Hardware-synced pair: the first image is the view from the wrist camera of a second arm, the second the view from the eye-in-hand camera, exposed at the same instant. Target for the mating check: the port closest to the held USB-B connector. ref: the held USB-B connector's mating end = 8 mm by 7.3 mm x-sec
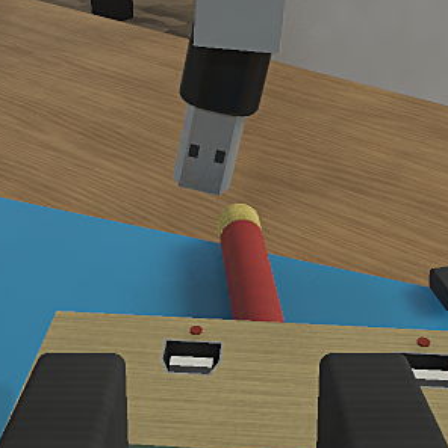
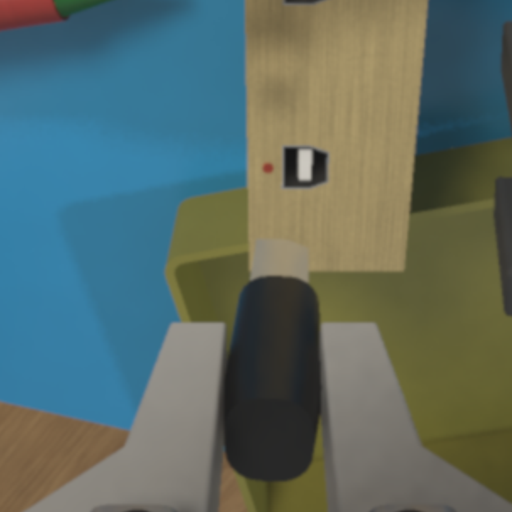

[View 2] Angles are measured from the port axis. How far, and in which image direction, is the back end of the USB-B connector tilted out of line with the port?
2° to the left
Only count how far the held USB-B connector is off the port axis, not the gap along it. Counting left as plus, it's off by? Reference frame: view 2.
4.3 mm
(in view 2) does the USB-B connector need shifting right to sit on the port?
yes
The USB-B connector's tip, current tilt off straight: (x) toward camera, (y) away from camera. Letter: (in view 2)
y
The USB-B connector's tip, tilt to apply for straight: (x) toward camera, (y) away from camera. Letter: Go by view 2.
x
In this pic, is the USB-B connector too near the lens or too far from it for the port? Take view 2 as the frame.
Too near
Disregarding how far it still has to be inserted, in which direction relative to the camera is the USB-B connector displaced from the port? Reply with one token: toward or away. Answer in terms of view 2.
toward
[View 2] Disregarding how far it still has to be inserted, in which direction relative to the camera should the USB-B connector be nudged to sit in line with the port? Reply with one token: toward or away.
away
